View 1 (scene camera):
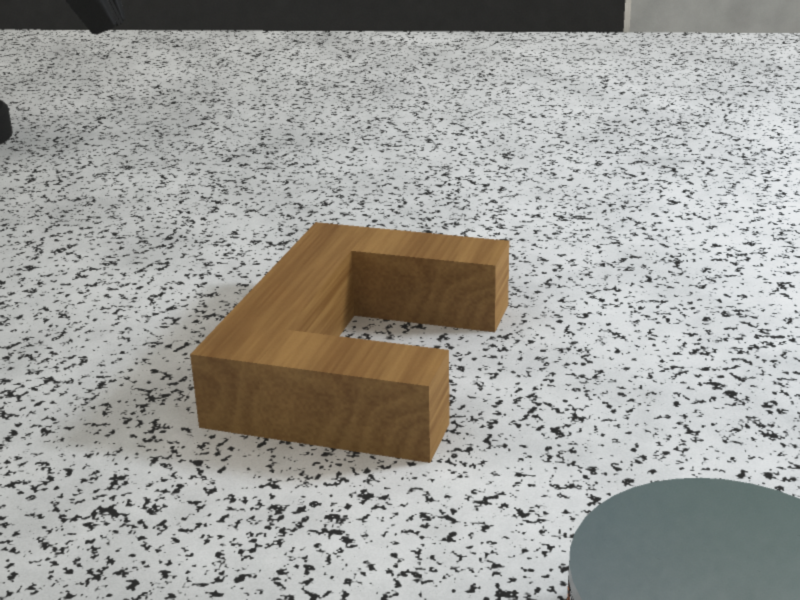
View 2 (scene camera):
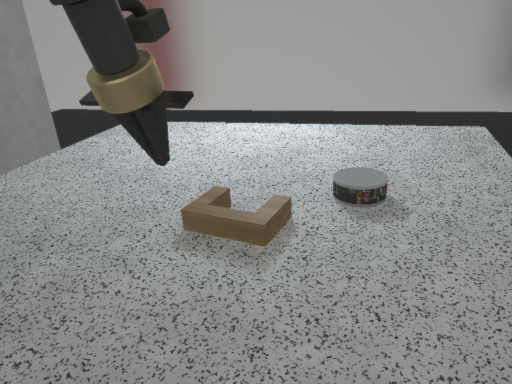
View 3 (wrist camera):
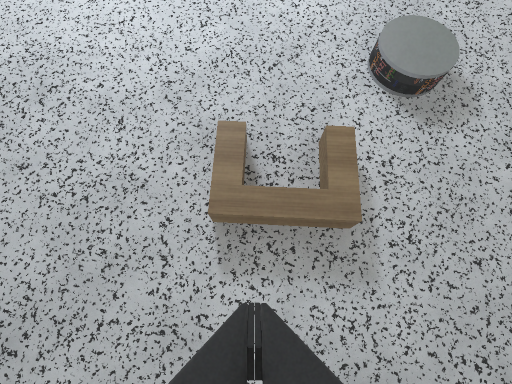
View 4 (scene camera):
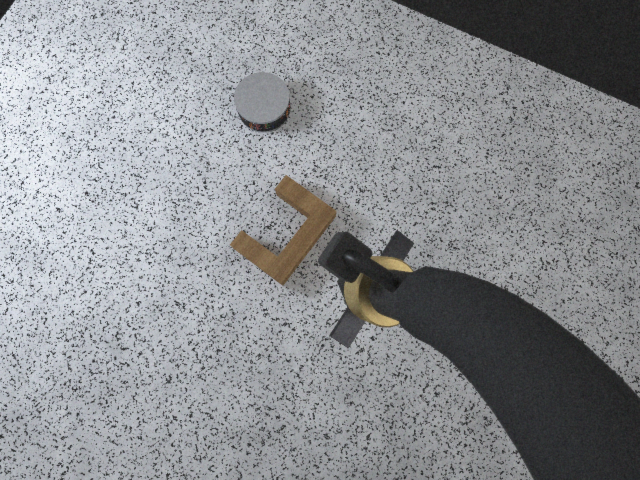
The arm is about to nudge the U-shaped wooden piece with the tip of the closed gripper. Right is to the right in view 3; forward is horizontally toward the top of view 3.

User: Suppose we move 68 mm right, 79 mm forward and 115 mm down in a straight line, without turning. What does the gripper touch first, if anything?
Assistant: The U-shaped wooden piece
